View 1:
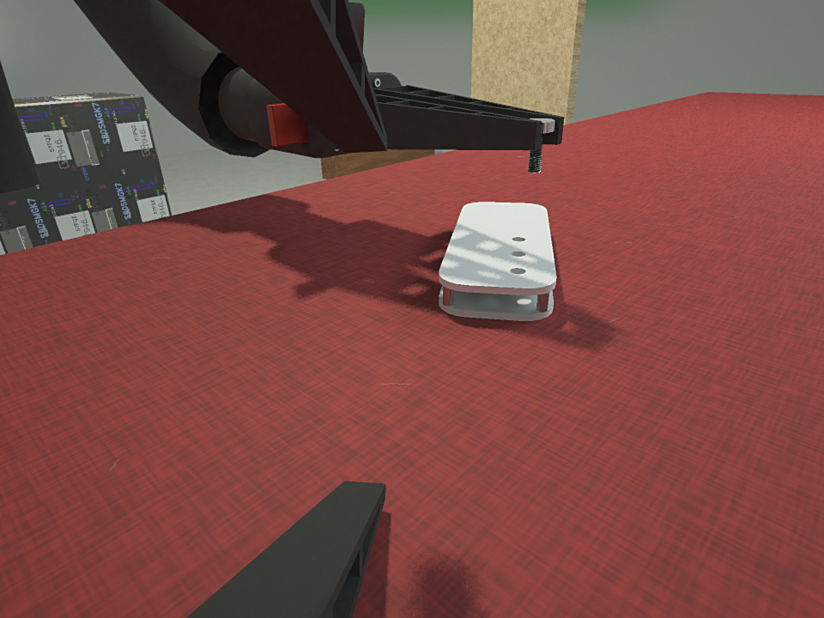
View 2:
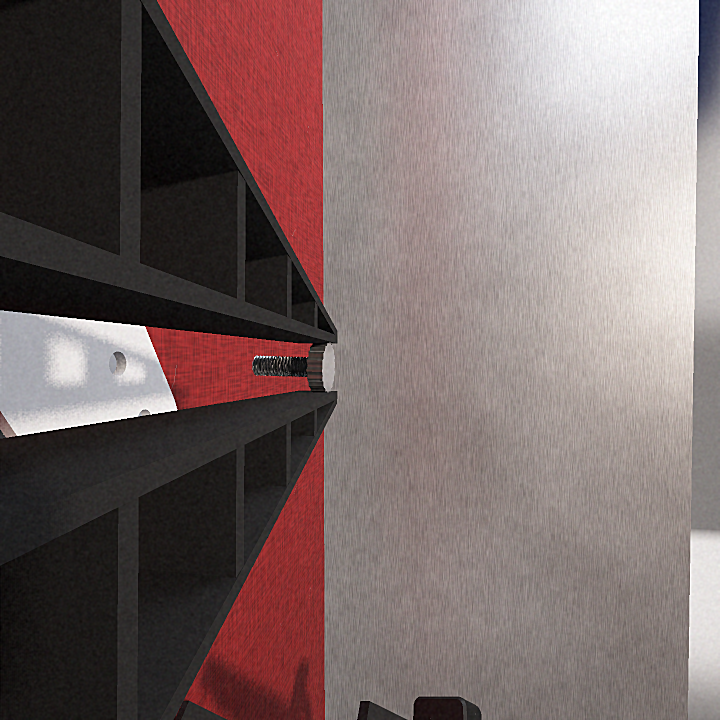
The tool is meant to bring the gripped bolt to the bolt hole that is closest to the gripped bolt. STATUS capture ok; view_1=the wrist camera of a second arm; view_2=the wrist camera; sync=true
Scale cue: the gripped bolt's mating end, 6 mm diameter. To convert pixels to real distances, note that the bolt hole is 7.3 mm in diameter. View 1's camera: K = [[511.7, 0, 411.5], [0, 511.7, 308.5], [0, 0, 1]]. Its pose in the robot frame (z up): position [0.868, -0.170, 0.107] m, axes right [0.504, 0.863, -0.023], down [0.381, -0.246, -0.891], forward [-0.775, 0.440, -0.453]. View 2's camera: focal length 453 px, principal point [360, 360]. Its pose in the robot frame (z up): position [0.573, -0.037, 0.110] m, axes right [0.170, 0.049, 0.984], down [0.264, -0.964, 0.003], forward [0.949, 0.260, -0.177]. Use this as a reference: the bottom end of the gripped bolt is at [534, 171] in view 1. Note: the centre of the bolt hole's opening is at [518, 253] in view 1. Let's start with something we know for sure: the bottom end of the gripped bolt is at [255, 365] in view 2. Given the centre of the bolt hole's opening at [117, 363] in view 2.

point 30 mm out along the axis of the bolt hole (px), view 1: [522, 193]
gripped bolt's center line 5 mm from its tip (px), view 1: [534, 160]
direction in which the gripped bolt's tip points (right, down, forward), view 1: [0.04, 0.89, 0.46]
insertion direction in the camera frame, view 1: [0.02, 0.89, 0.45]
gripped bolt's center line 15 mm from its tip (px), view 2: [305, 366]
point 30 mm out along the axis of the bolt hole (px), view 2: [212, 364]
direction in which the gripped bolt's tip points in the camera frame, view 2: [-0.98, -0.02, 0.18]
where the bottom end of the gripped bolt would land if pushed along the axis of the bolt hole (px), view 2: [130, 364]
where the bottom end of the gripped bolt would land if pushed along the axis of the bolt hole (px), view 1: [527, 256]

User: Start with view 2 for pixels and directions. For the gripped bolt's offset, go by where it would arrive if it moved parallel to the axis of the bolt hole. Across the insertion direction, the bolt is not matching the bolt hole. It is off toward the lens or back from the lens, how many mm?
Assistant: Back from the lens, 5 mm.

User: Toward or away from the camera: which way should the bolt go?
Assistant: Toward the camera

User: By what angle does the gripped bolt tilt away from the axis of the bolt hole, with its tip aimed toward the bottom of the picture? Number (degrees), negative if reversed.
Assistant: -1

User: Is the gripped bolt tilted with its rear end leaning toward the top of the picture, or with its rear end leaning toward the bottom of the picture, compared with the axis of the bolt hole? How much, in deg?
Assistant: 1° down

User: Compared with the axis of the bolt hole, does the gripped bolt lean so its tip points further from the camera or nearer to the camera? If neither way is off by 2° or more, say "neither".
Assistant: neither
